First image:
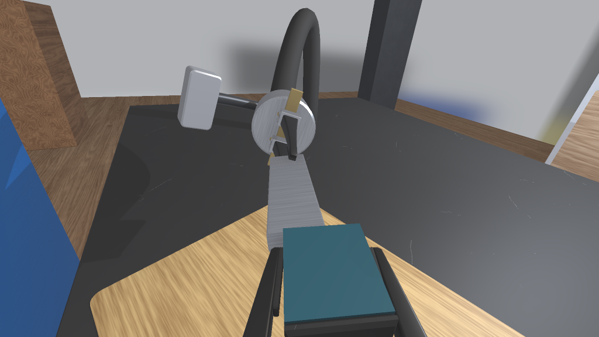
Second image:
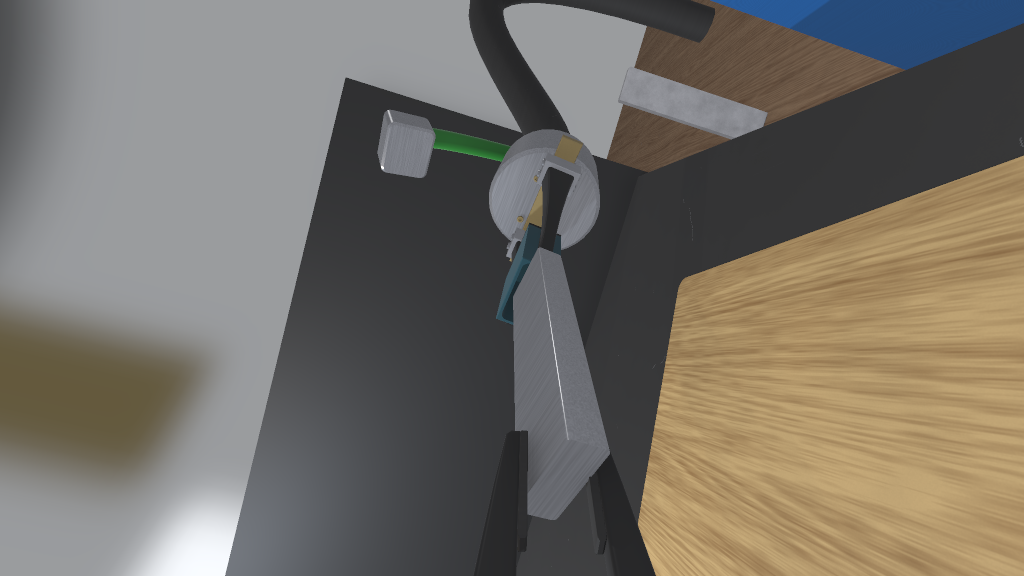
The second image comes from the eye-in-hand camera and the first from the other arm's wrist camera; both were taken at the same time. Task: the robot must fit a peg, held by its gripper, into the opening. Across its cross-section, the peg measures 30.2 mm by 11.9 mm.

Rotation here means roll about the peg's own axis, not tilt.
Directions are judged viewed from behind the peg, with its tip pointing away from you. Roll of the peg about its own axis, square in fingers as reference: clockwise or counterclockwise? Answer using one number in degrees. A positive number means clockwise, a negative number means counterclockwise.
23

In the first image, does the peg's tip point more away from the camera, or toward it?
Toward

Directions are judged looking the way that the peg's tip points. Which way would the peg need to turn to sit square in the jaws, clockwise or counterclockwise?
Counterclockwise

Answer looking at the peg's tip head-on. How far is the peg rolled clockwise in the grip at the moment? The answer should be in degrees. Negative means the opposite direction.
-23
